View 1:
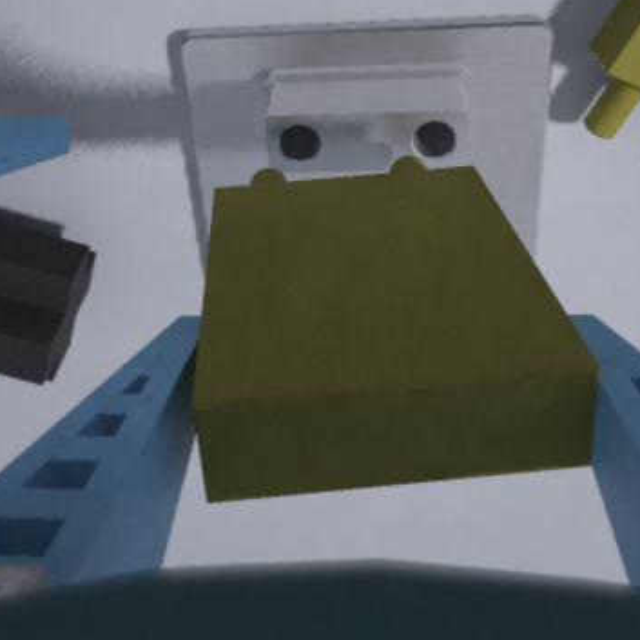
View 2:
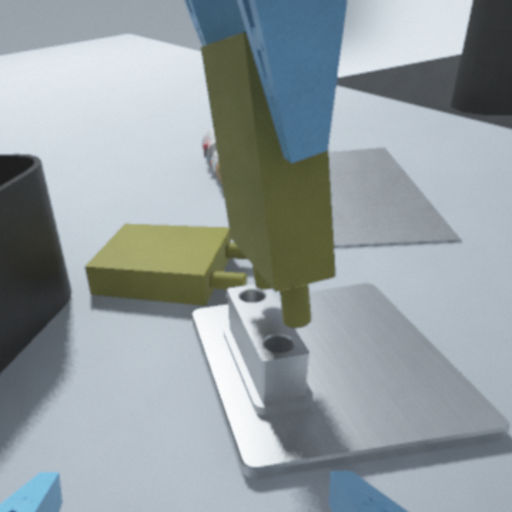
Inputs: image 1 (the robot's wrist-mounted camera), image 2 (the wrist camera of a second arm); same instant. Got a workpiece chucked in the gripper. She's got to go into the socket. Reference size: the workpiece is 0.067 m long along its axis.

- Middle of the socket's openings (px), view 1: (366, 142)
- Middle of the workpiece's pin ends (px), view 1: (338, 177)
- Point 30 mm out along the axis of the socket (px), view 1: (366, 232)
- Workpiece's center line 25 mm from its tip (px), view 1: (353, 244)
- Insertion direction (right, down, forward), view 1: [0.08, -0.46, 0.89]
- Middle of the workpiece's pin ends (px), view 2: (281, 302)
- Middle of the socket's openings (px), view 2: (264, 317)
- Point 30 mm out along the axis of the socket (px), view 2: (266, 223)
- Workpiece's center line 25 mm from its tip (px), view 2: (271, 216)
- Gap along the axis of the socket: 8.0 mm
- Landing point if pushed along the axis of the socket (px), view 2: (280, 326)
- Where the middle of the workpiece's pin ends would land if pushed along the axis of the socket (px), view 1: (339, 156)
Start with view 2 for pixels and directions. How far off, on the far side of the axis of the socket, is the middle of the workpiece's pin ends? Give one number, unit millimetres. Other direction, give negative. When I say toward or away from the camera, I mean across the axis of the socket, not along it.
-4.2
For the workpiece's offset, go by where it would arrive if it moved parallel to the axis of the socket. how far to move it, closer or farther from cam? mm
farther, 4.2 mm
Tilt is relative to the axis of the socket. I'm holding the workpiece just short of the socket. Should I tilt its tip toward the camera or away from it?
Away from the camera.
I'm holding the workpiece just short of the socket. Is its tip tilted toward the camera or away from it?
Toward the camera.
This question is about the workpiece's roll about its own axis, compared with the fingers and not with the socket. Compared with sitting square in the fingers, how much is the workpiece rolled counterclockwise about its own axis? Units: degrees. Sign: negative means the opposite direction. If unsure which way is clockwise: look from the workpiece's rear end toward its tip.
0
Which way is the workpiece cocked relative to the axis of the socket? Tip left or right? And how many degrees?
8° right
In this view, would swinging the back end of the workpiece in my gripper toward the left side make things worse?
Yes
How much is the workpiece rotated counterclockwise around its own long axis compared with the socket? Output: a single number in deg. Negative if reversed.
0
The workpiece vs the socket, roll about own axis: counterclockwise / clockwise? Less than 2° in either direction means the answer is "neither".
neither
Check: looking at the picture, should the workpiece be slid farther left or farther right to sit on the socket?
Farther left
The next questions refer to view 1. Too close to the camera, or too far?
Too far.
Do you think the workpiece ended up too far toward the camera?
No
